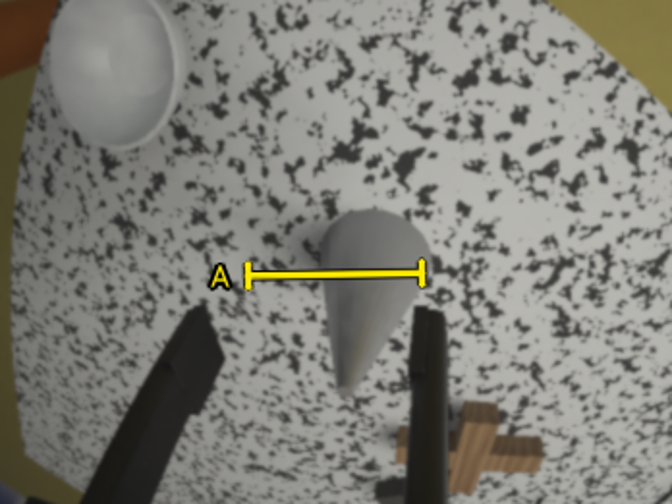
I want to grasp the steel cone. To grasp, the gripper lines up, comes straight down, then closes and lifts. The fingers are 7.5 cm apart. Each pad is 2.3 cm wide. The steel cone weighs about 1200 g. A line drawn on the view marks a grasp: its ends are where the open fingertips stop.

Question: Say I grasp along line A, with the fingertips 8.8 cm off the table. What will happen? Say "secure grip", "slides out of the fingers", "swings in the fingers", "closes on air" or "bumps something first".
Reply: closes on air
